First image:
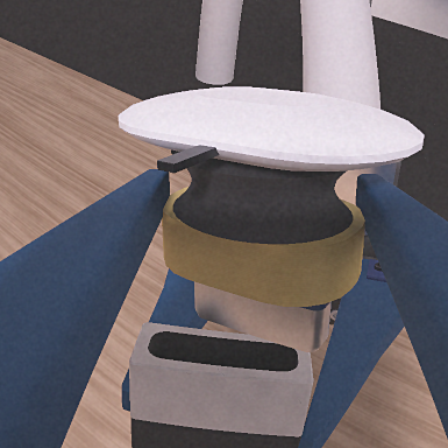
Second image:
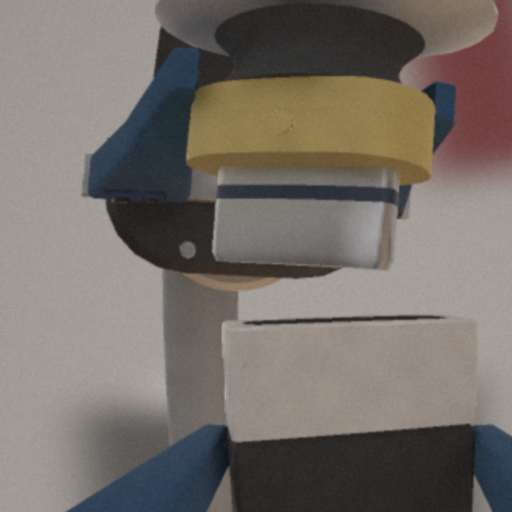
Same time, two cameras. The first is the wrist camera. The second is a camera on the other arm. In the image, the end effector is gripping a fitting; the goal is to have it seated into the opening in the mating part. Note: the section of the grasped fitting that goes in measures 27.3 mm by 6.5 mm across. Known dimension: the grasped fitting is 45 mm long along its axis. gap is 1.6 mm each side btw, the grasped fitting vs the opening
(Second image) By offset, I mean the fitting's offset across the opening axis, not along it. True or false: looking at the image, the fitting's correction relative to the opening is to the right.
True
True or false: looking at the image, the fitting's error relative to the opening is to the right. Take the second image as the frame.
False
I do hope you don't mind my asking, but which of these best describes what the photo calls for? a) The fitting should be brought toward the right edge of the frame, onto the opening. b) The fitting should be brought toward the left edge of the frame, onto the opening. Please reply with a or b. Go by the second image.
a
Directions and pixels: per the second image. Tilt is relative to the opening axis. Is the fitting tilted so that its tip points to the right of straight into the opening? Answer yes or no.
no
